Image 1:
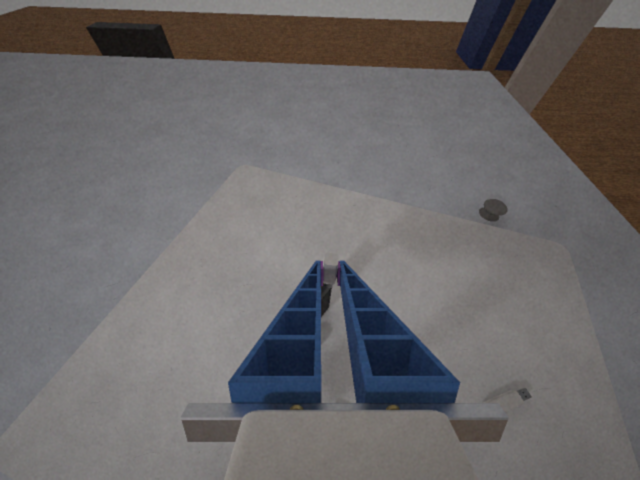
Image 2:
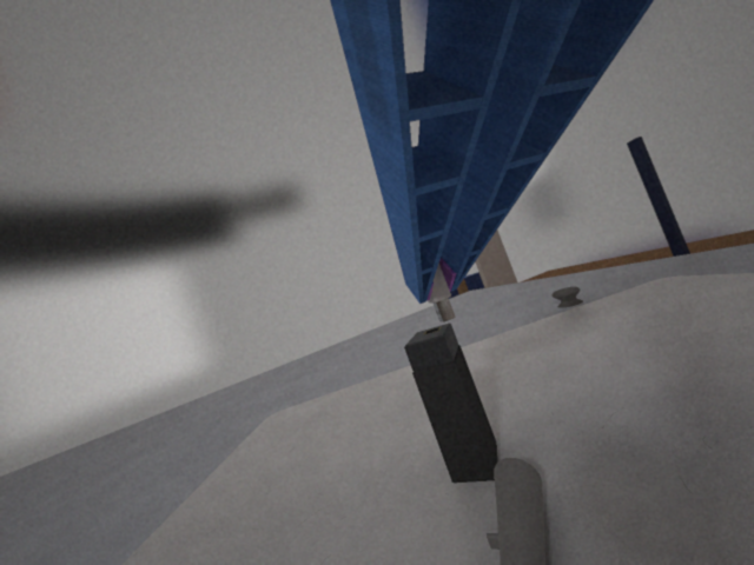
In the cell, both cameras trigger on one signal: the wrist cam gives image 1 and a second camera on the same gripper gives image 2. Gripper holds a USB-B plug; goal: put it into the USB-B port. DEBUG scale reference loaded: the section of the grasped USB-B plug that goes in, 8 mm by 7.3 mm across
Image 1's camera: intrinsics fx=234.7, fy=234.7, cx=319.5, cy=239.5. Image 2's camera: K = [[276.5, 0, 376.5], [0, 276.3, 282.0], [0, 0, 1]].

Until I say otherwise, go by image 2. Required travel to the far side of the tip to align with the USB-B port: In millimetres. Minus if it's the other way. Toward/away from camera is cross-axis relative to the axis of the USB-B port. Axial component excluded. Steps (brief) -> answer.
Image 2: tip at [447, 319], USB-B port at [432, 330]
Image 1: tip at [328, 283], USB-B port at [318, 283]
Let g be the gap along the axis, d the offset away from image 2's camera, and s the offset to the right in image 2
s ≈ 10.1 mm
In image 2 it looks 3.1 mm out along the axis: 0.98 g + 0.19 d - 0.01 s = 3.1
In image 1 it looks -0.6 mm out along the axis: 0.42 g + 0.83 d - 0.38 s = -0.6
Solving: g = 2.8 mm, d = 2.5 mm
=> -2.5
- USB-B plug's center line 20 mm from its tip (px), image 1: [329, 274]
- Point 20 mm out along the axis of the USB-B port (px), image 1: [318, 273]
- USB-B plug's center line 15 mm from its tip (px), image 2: [437, 295]
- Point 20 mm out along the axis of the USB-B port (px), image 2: [419, 297]
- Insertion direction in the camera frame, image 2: [0.34, 0.94, -0.04]
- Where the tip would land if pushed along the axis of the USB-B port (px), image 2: [449, 324]
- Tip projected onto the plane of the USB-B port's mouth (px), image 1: [328, 285]
